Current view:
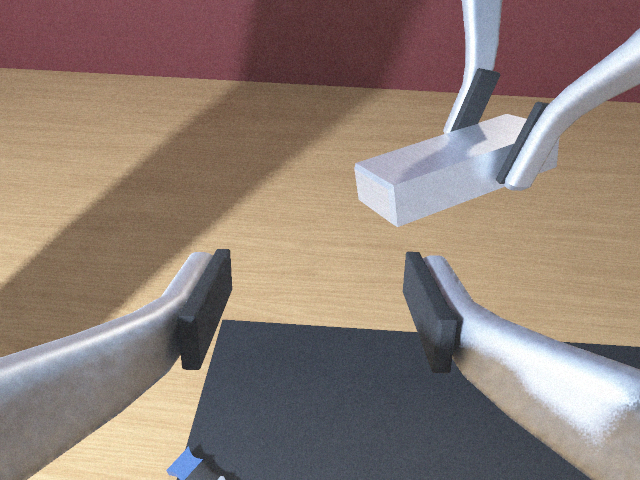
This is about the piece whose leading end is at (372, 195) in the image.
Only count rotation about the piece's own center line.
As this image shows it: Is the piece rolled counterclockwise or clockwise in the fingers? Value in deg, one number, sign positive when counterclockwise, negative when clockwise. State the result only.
12

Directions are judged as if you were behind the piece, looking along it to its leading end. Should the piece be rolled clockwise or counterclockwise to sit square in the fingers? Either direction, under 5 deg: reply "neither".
Counterclockwise

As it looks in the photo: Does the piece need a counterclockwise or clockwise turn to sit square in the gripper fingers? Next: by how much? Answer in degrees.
Clockwise, 12 deg
